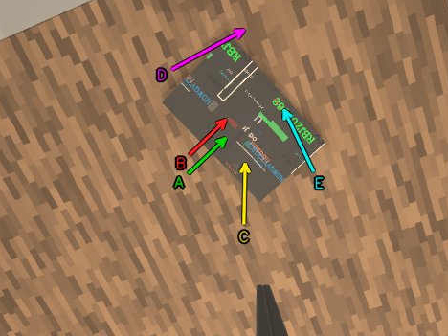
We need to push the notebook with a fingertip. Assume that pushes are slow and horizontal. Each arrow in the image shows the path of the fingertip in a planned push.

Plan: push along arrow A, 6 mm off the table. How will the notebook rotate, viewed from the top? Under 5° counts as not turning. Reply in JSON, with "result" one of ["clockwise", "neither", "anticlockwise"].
{"result": "neither"}
